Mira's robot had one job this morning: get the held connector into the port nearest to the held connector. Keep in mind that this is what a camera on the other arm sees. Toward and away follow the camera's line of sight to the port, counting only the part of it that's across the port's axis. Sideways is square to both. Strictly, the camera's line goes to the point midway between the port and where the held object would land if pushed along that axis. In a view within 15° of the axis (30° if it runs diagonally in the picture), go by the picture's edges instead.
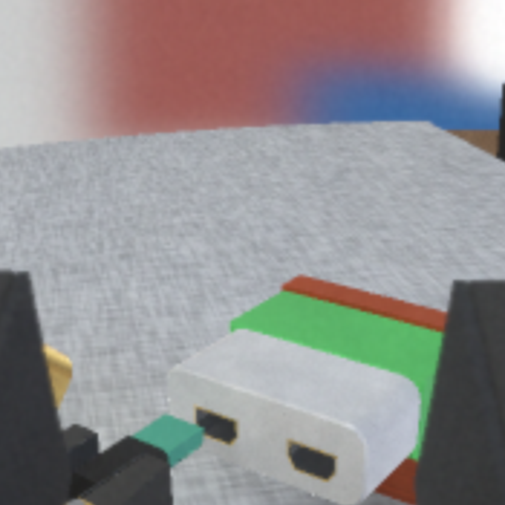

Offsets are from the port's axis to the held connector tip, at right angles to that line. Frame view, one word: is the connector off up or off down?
up
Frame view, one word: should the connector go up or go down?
down
